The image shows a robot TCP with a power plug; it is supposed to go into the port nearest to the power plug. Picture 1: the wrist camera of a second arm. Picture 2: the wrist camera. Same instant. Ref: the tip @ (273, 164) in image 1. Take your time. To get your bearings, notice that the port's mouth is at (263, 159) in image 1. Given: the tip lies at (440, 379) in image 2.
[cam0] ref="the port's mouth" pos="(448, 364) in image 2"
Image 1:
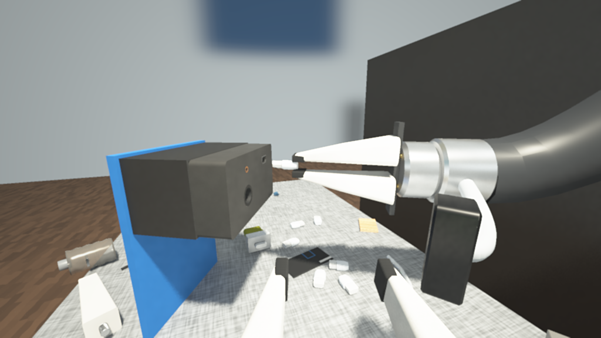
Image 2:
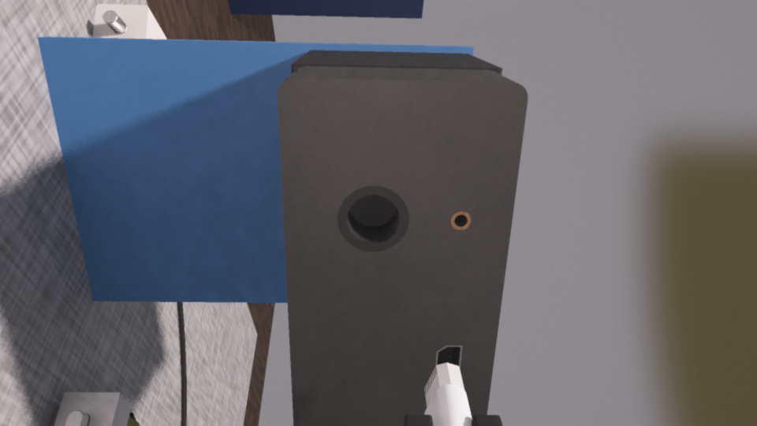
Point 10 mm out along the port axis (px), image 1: (271, 159)
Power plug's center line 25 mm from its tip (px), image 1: (293, 165)
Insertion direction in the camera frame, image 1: [-0.99, -0.03, 0.16]
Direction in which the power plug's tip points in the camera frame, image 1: [-0.99, -0.04, 0.14]
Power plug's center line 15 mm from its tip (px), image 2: (445, 413)
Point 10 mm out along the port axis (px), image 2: (452, 383)
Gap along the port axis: 14.0 mm
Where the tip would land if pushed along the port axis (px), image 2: (434, 352)
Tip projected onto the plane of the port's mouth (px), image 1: (262, 164)
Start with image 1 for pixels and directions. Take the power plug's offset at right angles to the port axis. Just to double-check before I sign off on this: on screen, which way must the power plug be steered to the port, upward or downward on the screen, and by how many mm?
Upward, 6.0 mm
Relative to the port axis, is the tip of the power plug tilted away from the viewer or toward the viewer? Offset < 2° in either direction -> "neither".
neither
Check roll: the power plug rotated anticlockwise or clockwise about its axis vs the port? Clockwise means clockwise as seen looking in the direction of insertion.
Clockwise
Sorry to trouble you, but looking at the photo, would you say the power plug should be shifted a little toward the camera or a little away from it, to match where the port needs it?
away
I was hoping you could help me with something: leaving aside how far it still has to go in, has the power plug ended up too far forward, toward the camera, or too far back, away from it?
forward
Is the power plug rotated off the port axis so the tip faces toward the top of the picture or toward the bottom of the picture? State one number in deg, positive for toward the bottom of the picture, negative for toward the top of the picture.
-1
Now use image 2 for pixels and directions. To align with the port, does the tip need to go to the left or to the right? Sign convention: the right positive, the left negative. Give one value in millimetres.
3.8
